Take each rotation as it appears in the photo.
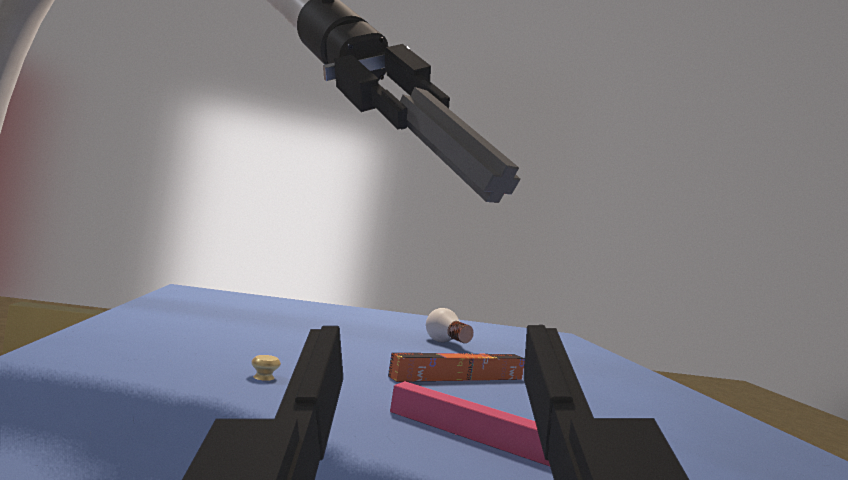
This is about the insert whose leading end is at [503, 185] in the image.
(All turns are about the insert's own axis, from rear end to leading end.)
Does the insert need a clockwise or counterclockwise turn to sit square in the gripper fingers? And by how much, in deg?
27° counterclockwise
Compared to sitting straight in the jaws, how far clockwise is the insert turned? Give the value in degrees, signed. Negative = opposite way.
+27
